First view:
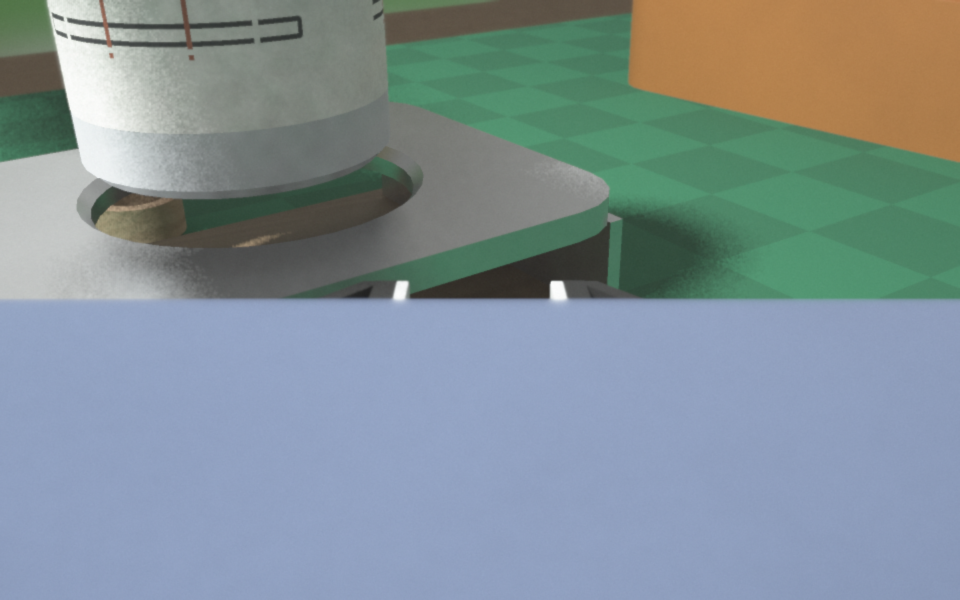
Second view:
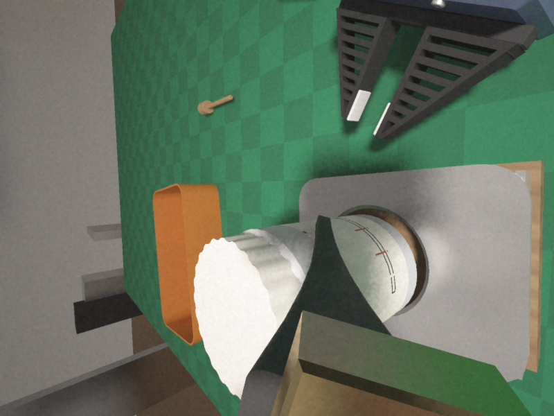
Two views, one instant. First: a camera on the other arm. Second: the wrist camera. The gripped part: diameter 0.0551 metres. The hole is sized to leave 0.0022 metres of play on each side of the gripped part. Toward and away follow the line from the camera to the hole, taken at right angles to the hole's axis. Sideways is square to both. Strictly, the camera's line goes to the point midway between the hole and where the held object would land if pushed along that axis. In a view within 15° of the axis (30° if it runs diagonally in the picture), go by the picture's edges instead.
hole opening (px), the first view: (255, 182)
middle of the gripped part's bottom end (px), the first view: (242, 151)
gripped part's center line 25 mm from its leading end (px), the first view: (224, 12)
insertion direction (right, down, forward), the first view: [0.01, 0.90, 0.44]
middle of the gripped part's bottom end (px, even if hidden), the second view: (365, 263)
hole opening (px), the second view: (368, 260)
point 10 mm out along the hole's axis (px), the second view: (359, 263)
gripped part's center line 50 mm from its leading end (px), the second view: (304, 287)
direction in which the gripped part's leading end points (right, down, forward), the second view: [0.75, -0.06, 0.66]
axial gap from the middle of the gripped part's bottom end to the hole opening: 0.61 cm
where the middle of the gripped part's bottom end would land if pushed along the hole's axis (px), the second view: (371, 261)
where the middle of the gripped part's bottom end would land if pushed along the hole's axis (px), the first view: (246, 182)
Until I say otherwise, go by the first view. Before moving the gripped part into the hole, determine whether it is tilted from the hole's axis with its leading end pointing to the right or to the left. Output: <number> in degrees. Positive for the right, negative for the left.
0
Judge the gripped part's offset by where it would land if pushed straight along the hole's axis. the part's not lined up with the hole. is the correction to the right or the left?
to the right
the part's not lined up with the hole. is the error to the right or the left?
to the left
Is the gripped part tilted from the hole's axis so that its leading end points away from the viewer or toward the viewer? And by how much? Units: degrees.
0°
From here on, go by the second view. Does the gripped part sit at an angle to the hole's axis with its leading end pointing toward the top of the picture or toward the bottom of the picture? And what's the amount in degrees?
0°
